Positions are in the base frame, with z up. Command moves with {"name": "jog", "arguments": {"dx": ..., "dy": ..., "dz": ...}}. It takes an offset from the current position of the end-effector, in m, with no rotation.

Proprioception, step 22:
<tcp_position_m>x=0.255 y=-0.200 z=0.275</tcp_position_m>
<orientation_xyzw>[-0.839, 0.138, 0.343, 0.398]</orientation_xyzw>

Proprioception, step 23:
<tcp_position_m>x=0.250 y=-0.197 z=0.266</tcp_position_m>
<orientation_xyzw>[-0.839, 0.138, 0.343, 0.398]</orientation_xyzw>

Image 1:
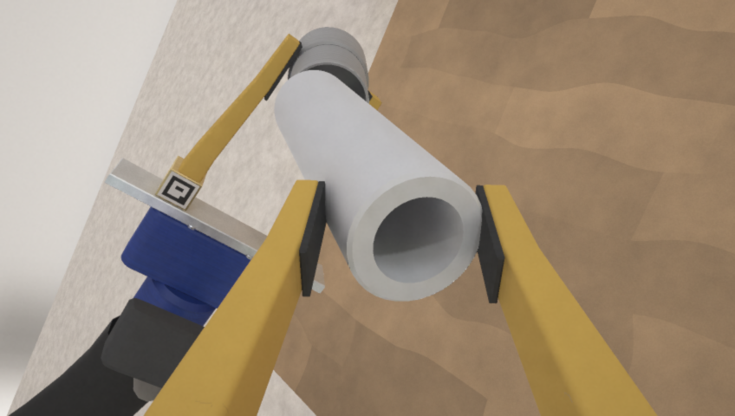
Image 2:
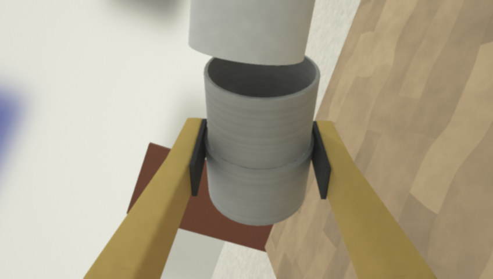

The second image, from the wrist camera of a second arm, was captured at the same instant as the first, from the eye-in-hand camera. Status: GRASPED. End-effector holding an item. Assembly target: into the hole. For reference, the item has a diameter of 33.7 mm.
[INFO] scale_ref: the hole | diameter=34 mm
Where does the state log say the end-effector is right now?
x=0.250 y=-0.197 z=0.266
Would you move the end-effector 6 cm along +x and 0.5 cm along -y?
{"name": "jog", "arguments": {"dx": 0.060, "dy": -0.005, "dz": 0.000}}
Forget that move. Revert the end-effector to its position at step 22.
{"name": "jog", "arguments": {"dx": 0.005, "dy": -0.003, "dz": 0.009}}
